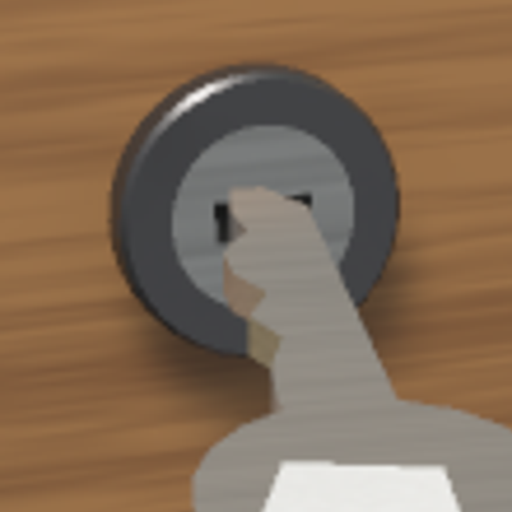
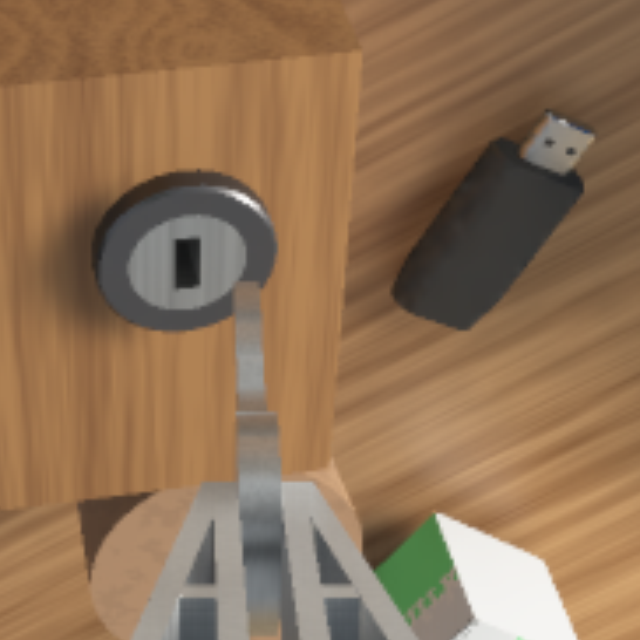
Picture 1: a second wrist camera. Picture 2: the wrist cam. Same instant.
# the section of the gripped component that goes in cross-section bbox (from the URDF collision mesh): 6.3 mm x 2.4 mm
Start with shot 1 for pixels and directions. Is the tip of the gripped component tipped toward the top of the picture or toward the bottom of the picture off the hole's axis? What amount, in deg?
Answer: up, 11°

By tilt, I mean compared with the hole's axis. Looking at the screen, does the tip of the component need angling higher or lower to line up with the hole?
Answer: Lower

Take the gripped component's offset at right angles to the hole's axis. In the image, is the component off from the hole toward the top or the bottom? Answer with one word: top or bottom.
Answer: top

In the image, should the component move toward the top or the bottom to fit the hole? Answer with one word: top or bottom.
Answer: bottom

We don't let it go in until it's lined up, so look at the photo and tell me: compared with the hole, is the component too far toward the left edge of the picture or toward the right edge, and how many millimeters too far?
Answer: Toward the left edge, 4 mm

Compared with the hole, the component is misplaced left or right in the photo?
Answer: Left
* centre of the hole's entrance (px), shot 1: (263, 218)
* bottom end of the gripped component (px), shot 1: (246, 206)
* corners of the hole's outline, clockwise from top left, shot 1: (214, 203), (311, 192), (312, 233), (215, 244)
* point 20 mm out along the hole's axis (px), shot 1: (367, 304)
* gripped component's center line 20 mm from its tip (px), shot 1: (313, 364)
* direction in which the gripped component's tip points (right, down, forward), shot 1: [-0.23, -0.52, 0.82]
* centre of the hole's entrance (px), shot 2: (187, 263)
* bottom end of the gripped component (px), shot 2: (246, 289)
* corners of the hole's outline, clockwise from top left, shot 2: (174, 239), (201, 236), (200, 286), (174, 289)
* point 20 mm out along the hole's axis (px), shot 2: (227, 392)
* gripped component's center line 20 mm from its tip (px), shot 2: (251, 409)
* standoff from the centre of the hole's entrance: 10 mm
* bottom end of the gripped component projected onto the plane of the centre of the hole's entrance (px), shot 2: (225, 226)
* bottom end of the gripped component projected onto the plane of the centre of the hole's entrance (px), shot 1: (199, 167)

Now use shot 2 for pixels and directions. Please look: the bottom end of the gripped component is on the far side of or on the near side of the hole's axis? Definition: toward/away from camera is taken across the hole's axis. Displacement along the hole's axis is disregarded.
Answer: near side

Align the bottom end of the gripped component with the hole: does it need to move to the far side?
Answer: yes

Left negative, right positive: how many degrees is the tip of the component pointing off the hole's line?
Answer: 9°
